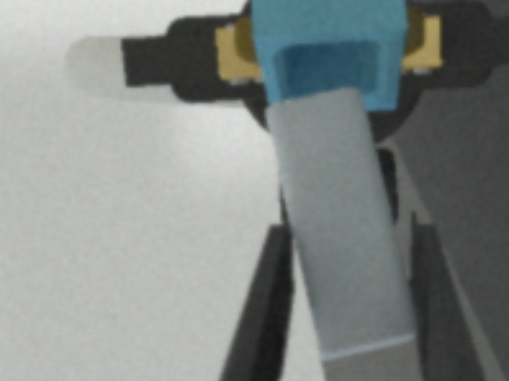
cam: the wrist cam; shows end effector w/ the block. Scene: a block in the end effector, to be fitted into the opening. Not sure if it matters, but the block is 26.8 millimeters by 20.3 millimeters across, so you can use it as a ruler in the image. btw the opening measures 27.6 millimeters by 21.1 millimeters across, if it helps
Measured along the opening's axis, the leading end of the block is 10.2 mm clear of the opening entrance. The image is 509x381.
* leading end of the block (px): (314, 118)
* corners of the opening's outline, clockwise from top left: (280, 50), (381, 44), (377, 101), (291, 106)
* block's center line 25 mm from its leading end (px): (339, 226)
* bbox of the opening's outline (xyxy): [280, 44, 381, 106]
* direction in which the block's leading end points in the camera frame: [-0.23, -0.96, 0.17]
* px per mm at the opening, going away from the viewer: 2.1
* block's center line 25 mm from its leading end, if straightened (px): (320, 227)

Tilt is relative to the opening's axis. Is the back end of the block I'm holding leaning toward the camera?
No.

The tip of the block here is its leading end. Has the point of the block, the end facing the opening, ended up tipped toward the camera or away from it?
Toward the camera

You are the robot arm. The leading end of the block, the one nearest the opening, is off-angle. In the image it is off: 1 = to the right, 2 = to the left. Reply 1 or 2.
2

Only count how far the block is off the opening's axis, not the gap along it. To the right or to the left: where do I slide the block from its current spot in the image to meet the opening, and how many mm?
To the right, 4.6 mm

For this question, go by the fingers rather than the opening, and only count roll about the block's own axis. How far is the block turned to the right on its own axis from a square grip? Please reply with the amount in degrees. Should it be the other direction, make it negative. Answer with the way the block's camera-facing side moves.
2

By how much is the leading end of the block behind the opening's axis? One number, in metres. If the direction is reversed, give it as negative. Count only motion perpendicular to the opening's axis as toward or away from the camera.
-0.0015
